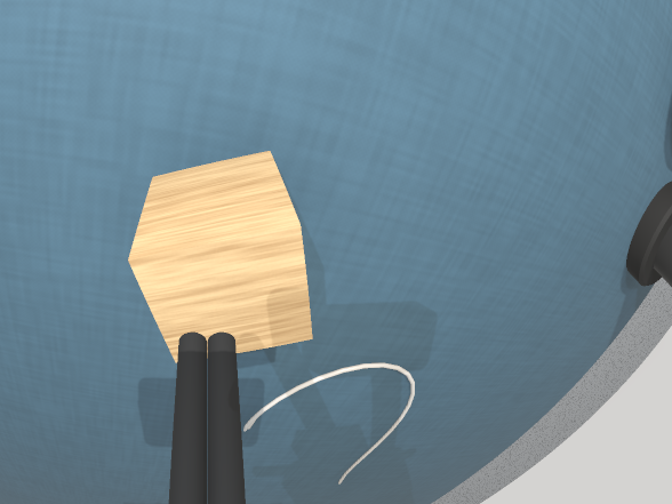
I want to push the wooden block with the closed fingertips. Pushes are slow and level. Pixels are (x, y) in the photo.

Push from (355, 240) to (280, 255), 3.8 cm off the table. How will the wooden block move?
It slides along with almost no turn.
